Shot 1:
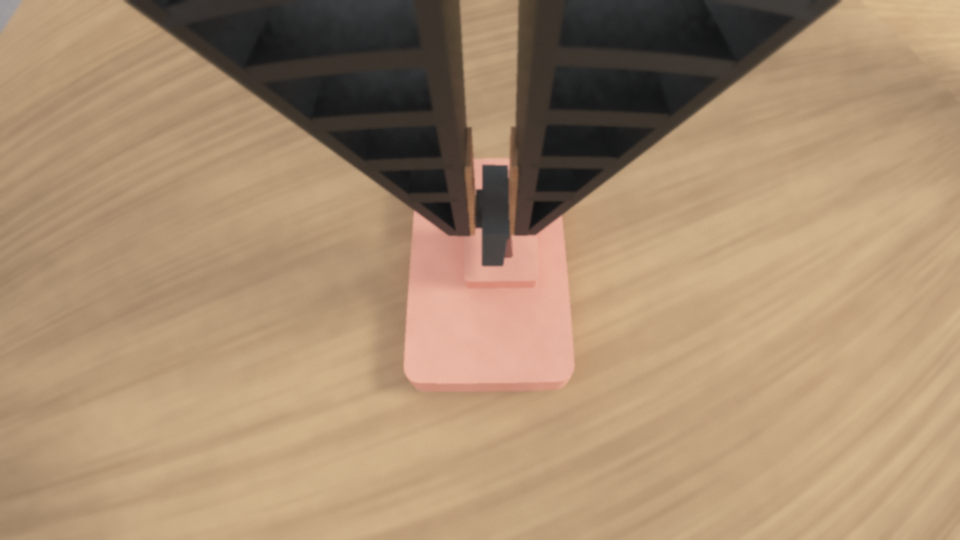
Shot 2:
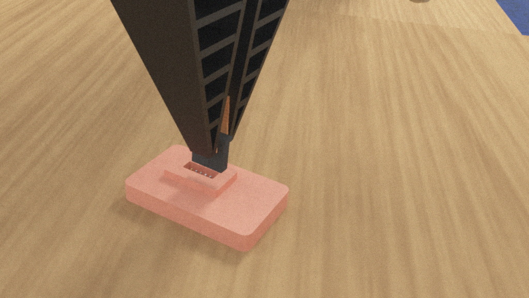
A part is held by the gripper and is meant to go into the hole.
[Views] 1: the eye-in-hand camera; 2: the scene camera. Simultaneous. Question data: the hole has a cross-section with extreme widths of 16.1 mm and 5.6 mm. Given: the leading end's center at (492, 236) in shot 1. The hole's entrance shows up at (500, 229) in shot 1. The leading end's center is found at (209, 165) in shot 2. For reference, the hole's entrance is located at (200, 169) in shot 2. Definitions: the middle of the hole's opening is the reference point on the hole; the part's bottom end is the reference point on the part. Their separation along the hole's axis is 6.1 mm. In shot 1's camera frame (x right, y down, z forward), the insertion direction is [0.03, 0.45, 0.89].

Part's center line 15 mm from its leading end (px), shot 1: (495, 201)
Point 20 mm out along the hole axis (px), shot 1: (501, 181)
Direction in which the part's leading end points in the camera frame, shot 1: [-0.02, 0.43, 0.90]
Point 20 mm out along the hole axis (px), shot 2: (201, 131)
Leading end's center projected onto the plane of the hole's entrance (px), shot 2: (208, 176)
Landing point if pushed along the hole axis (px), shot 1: (492, 249)
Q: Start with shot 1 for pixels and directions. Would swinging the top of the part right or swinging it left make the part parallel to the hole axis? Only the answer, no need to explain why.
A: Left
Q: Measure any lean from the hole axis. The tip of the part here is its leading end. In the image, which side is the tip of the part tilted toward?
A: Left
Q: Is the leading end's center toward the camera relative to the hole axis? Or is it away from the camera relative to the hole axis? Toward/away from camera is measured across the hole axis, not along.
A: Toward
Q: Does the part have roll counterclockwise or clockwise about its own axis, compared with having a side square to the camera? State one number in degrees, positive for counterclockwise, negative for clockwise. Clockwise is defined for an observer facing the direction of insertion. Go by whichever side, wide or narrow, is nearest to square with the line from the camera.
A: +4.8
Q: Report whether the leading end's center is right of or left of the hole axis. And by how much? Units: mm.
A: Left, 2.0 mm
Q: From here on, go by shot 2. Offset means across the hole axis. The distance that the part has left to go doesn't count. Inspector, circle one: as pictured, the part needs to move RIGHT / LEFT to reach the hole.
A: Left
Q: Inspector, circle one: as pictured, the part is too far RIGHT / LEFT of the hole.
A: Right
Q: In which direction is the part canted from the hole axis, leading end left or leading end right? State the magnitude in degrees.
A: Left, 2.4°
